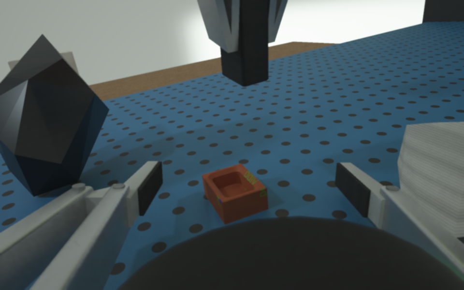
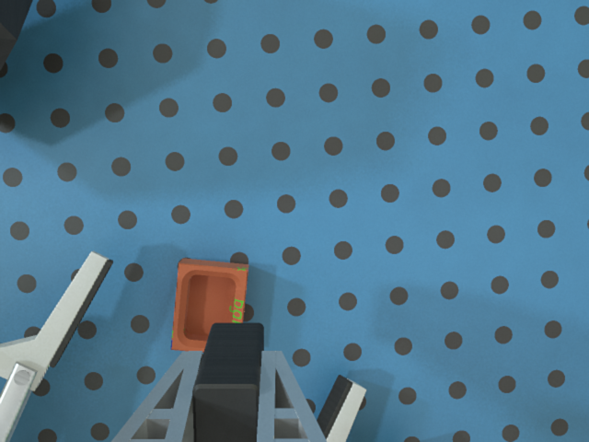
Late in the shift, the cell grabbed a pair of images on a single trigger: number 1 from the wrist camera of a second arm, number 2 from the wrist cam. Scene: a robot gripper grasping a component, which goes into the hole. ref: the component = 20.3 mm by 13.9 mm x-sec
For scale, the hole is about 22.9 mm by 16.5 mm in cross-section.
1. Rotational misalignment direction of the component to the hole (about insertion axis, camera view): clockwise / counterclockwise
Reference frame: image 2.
counterclockwise

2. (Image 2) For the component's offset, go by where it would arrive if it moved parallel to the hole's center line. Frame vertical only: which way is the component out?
Toward the bottom

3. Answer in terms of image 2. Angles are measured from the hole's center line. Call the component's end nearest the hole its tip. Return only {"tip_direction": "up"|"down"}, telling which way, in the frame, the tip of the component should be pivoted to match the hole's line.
{"tip_direction": "down"}

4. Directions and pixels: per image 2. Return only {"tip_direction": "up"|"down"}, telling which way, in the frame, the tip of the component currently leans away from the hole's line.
{"tip_direction": "up"}

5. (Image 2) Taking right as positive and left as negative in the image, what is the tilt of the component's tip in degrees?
2°

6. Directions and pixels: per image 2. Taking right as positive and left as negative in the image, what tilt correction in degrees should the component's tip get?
-2°
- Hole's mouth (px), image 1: [232, 180]
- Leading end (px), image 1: [244, 77]
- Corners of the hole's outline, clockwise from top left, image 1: [210, 175], [237, 167], [256, 186], [226, 196]
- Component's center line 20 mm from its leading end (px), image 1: [242, 32]
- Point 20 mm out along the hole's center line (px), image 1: [228, 145]
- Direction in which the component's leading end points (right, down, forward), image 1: [0.07, 0.84, 0.54]
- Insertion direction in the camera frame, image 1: [0.10, 0.90, 0.41]
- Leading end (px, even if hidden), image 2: [238, 357]
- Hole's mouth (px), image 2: [209, 310]
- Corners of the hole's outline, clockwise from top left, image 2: [188, 274], [236, 279], [229, 344], [182, 340]
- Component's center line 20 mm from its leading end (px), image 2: [232, 394]
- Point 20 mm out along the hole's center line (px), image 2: [204, 323]
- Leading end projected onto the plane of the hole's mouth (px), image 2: [243, 314]
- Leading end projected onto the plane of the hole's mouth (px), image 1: [253, 174]
